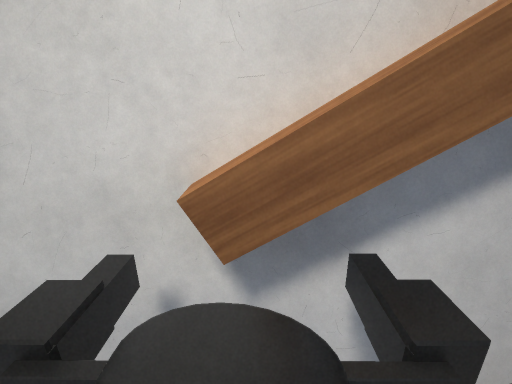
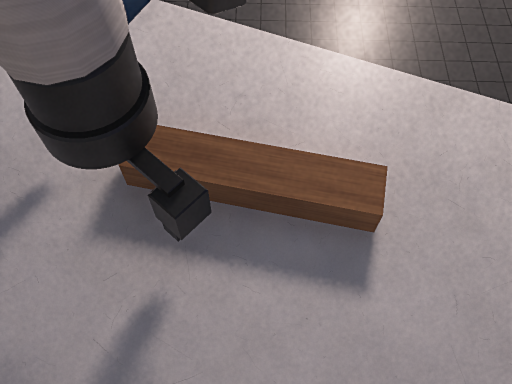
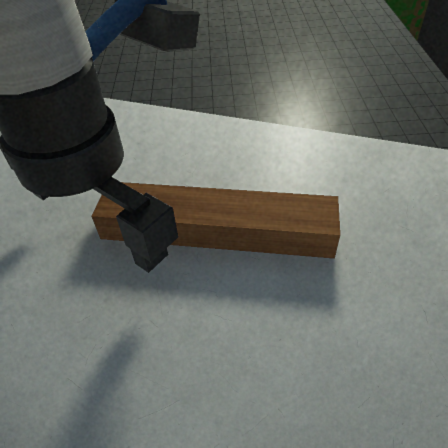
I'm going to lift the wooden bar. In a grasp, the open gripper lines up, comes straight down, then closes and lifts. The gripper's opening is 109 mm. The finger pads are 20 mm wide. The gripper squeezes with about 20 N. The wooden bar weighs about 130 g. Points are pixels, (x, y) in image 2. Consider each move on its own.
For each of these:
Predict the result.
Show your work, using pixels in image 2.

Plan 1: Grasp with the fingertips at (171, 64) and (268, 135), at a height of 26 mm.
Way in: a finger hits the wooden bar at (266, 144).
Answer: A finger hits the wooden bar on the way in.

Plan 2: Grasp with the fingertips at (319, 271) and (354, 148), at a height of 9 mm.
Way in: clear.
The fingers overlap it by 19 mm from their tips.
Width at the pads: 41 mm
Once gripped, the pads press on it head-on.
Weight: about 130 g
Center of mass: (253, 175), 67 mm horizontally from the middle of where it's gripped
The pads can hold that.
Answer: It's held firmly, and lifts cleanly.

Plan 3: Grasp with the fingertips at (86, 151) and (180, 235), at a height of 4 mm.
Way in: clear.
The fingers overlap it by 25 mm from their tips.
They meet a corner or a slope.
That's too steep for friction to hold.
Answer: It slips out as the fingers close.

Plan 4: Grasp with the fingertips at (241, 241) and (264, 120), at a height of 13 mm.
Way in: clear.
The fingers overlap it by 15 mm from their tips.
Width at the pads: 41 mm
Once gripped, the pads press on it head-on.
Weight: about 130 g
Center of mass: (253, 175), 1 mm horizontally from the middle of where it's gripped
The pads can hold that.
Answer: It's held firmly, and lifts cleanly.

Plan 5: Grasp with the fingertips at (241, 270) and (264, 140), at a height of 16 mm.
Way in: clear.
The fingers overlap it by 12 mm from their tips.
Width at the pads: 40 mm
Once gripped, the pads press on it head-on.
Weight: about 130 g
Center of mass: (253, 175), 4 mm horizontally from the middle of where it's gripped
The pads can hold that.
Answer: It's held firmly, and lifts cleanly.
